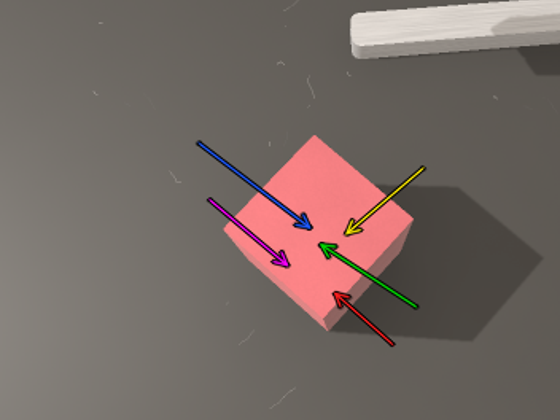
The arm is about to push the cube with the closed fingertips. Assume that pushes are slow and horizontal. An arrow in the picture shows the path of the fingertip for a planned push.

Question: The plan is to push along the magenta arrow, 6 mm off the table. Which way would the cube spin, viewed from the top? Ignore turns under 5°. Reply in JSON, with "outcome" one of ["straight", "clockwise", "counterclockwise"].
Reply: {"outcome": "counterclockwise"}
